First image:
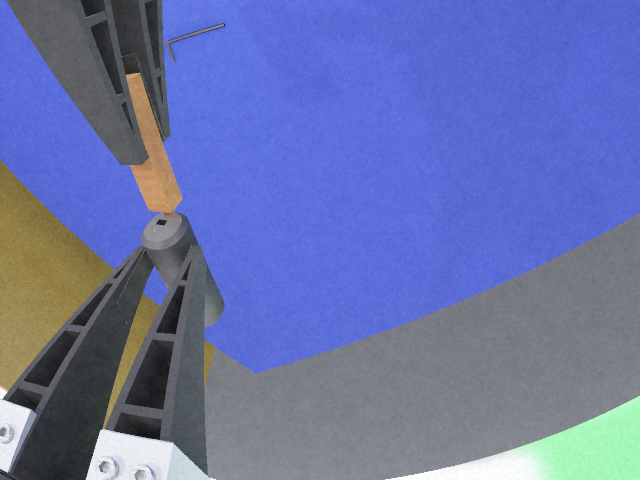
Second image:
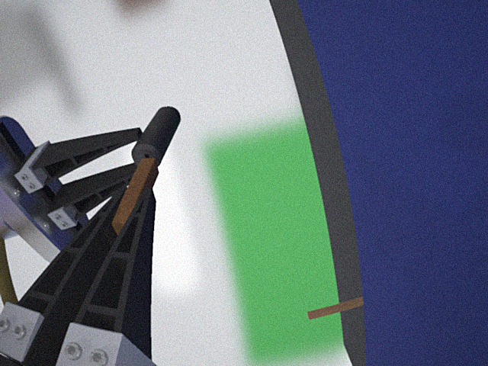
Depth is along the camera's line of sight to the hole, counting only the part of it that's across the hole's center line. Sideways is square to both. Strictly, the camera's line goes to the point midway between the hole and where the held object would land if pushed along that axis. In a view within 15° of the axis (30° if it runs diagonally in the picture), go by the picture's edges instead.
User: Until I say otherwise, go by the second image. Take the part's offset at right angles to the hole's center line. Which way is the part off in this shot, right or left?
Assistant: It's off to the right.
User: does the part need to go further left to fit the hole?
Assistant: yes
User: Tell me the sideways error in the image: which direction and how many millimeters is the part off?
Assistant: Right, 4.0 mm
